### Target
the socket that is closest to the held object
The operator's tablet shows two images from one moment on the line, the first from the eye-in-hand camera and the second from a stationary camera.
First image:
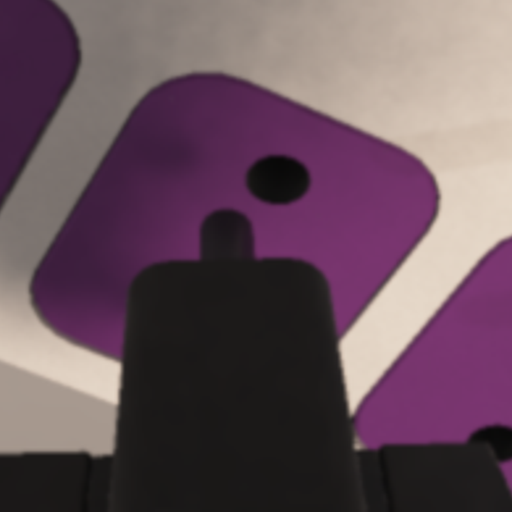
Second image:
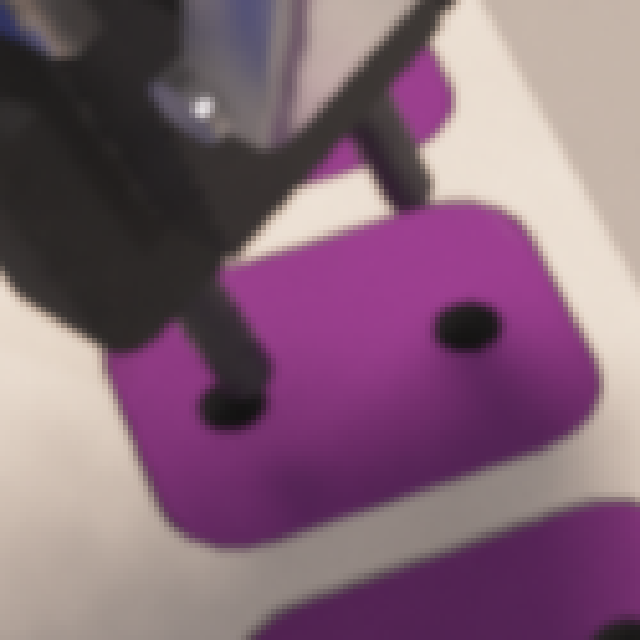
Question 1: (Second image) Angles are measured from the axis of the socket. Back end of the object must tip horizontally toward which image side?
Right
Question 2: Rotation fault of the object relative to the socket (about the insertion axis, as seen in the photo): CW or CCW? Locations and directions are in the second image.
CCW
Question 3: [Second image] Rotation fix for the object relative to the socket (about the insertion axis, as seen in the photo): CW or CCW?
CW
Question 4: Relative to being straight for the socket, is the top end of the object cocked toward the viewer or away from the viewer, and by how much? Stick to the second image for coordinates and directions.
Toward the viewer, 5°
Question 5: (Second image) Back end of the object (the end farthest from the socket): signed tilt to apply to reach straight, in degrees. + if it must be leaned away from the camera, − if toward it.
5°
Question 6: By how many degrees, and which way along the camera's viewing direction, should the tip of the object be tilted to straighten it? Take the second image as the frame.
5° toward the camera
